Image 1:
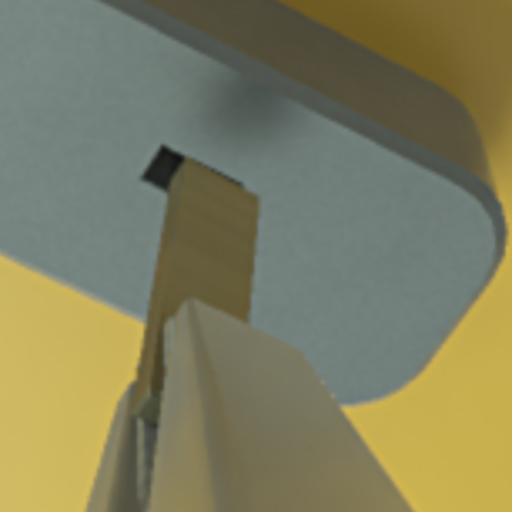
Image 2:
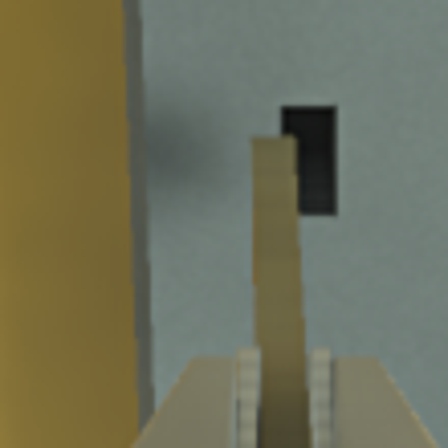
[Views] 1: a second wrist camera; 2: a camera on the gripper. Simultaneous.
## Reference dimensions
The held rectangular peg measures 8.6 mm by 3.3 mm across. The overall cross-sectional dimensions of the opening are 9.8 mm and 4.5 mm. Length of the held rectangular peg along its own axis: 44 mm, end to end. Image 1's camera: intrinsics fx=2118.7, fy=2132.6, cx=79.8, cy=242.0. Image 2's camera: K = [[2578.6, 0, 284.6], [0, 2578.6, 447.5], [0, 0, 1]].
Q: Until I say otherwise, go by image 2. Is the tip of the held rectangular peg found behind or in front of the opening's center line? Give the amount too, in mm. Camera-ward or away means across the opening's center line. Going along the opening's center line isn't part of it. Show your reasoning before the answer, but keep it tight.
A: Image 2: tip at (272, 179), opening at (307, 161)
Image 1: tip at (215, 187), opening at (192, 182)
Let g be the gap along the axis, d the offset away from image 2's camera, and s the offset to the right in image 2
s ≈ -2.9 mm
In image 2 it looks 1.2 mm out along the axis: 0.42 g + 0.91 d + 0.01 s = 1.2
In image 1 it looks 0.7 mm out along the axis: 0.48 g - 0.45 d + 0.75 s = 0.7
Solving: g = 5.1 mm, d = -1.0 mm
Answer: 1.0 mm in front
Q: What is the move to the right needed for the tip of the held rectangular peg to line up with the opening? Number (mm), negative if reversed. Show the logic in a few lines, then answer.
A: Tip at (272, 179), opening at (307, 161)
Gap along the axis ≈ 5.0 mm
Pushed straight in, it lands at (271, 153)
Its miss has a component of 35.8 px to the left
Scale that way ≈ 12.41 px/mm
Offset = 35.8 / 12.41 = 2.9 mm
Answer: 2.9
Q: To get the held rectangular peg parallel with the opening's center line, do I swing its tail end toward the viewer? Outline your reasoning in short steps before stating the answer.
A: If it were straight, the held rectangular peg would be seen about 25° from end-on
It's seen about 31° from end-on
Its tail end leans 31 - 25 = 6° away from the viewer, so its tip points toward the viewer
Answer: Yes
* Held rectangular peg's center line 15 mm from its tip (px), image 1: (206, 258)
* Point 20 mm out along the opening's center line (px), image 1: (198, 283)
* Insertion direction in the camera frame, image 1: [0.02, -0.51, 0.86]
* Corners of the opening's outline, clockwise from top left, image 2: (279, 106), (336, 105), (335, 216), (280, 216)
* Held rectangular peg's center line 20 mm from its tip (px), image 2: (278, 324)
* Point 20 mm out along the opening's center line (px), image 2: (314, 276)
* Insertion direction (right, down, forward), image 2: [-0.02, -0.52, 0.85]
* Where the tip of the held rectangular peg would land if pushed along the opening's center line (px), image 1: (213, 163)
